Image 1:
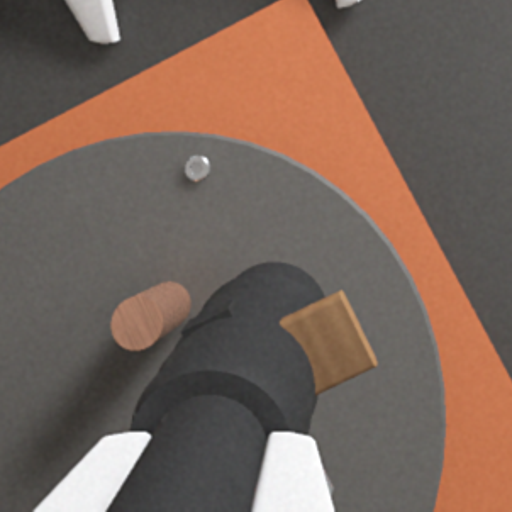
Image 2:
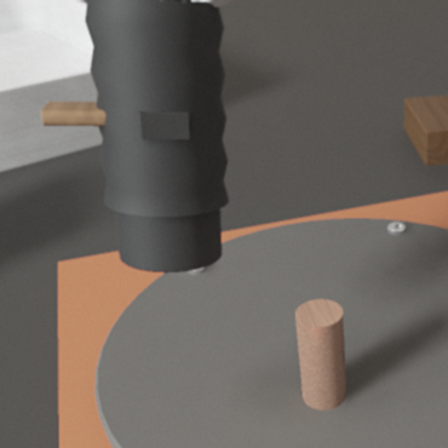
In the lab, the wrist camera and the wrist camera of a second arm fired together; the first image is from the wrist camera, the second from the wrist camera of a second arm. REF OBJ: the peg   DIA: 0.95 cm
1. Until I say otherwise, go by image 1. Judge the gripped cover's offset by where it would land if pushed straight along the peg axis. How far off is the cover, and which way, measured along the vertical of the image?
3.3 mm toward the top

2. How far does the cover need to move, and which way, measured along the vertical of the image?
3.3 mm toward the bottom

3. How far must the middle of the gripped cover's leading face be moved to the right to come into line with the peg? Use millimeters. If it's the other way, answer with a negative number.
-26.8

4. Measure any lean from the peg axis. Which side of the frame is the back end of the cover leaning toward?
Left

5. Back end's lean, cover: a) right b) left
b

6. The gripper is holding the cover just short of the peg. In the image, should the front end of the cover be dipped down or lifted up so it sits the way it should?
down

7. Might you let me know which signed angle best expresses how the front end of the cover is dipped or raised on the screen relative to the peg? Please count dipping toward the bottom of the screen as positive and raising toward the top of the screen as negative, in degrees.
-12°
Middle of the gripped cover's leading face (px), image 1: (274, 315)
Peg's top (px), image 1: (137, 323)
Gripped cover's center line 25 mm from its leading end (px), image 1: (243, 382)
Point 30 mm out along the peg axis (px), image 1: (78, 357)
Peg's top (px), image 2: (319, 312)
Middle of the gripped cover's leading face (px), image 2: (171, 255)
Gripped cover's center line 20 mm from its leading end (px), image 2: (164, 147)
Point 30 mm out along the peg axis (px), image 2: (309, 170)
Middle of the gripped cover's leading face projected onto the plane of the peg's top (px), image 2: (183, 311)
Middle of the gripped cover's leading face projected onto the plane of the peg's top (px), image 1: (284, 303)
